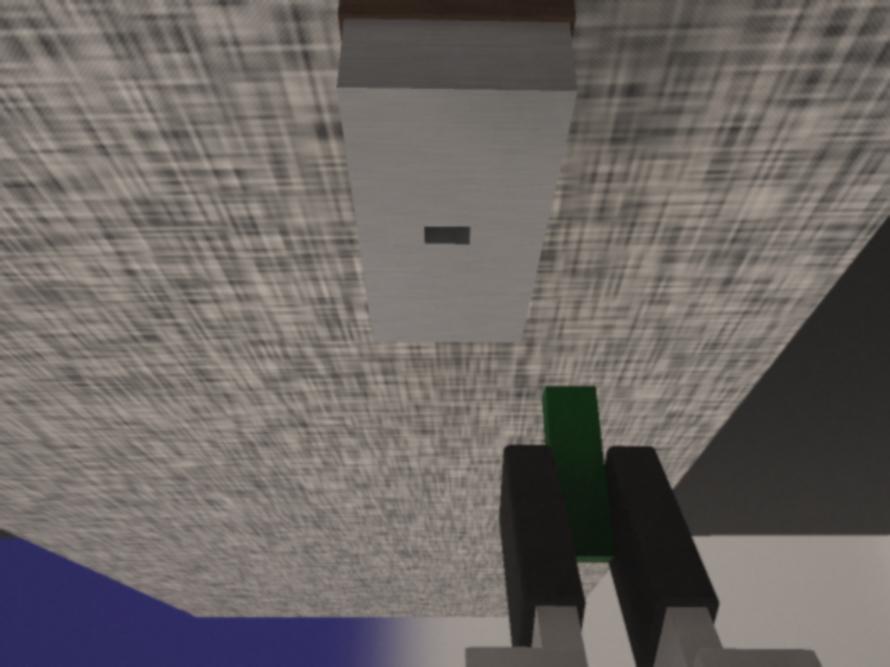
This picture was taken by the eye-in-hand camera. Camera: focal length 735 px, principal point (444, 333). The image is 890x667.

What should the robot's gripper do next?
Move the held rectangular piece 0.0257 m left. Then push it straight in.
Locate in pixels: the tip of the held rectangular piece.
(568, 391)
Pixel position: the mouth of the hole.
(447, 235)
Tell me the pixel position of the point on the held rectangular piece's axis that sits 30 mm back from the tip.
(581, 535)
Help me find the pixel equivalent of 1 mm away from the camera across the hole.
2.5
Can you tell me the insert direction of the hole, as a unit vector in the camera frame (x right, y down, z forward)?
[0.00, -0.87, 0.49]
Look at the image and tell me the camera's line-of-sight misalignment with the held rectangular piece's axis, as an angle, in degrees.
67°
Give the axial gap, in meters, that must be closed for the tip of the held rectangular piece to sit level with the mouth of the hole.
0.0424 m
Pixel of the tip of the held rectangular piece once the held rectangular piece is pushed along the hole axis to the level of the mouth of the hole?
(554, 229)
